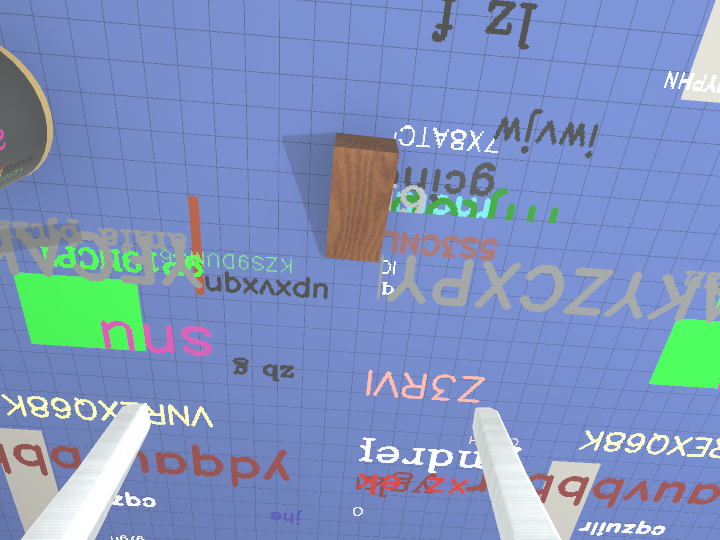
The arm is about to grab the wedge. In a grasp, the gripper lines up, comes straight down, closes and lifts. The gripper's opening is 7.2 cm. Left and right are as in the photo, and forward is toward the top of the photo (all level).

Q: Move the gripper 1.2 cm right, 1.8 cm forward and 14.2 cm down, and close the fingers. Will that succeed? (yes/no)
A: yes
